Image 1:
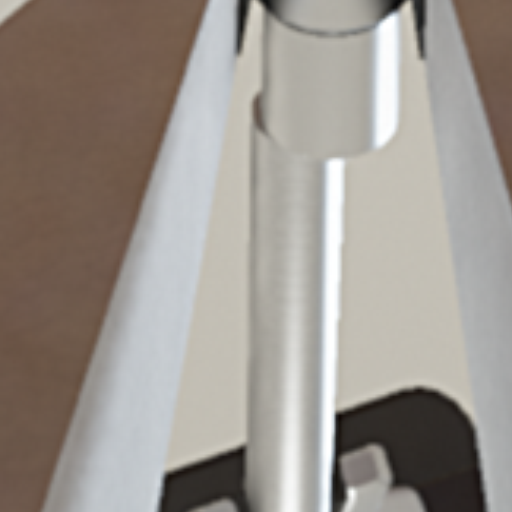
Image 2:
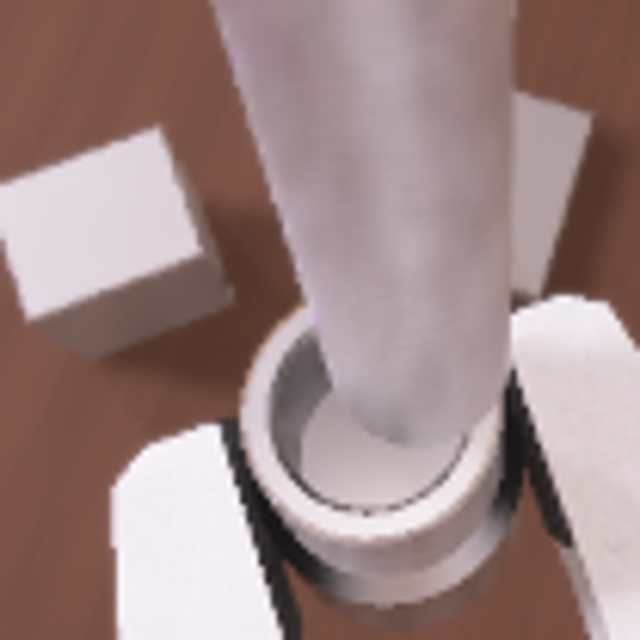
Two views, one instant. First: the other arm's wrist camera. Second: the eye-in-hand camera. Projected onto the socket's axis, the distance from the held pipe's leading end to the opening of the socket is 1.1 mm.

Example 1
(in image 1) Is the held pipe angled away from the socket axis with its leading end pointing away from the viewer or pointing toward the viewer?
Toward
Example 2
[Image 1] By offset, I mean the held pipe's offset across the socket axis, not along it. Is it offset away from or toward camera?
Away
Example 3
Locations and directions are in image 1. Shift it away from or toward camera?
Toward
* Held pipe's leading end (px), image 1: (297, 108)
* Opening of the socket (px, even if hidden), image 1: (329, 112)
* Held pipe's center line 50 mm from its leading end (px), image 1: (288, 424)
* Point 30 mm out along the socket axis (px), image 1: (325, 321)
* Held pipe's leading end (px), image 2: (419, 354)
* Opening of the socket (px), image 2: (371, 407)
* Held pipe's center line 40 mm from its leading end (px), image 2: (380, 82)
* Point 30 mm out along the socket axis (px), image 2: (326, 270)
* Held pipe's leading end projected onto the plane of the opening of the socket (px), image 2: (420, 358)
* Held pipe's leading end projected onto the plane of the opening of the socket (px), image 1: (297, 101)
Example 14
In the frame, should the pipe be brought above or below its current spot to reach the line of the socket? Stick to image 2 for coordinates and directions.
Below
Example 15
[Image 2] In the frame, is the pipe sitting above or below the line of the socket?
Above
